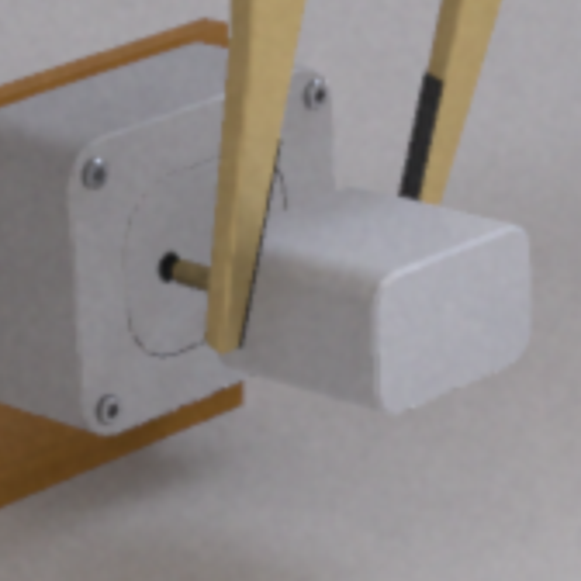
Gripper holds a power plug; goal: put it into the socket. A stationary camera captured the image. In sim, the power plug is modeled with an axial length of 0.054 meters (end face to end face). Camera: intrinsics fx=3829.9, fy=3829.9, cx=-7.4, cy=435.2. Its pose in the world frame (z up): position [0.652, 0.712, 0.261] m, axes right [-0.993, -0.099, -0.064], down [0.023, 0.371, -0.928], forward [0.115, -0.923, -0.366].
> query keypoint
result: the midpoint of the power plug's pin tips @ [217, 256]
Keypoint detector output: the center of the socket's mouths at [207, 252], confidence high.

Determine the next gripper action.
It's lined up and straight, so slide it straight in.

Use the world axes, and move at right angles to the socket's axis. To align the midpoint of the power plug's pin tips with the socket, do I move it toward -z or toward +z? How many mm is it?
0 mm

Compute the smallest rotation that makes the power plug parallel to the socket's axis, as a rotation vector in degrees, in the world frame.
[0, 0, 0]

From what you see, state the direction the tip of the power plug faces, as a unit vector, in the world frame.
[0.75, -0.66, 0.00]

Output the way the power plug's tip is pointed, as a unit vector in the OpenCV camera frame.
[-0.68, -0.23, 0.70]

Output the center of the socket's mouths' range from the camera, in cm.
66.4 cm

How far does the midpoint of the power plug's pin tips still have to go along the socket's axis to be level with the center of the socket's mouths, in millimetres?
3 mm
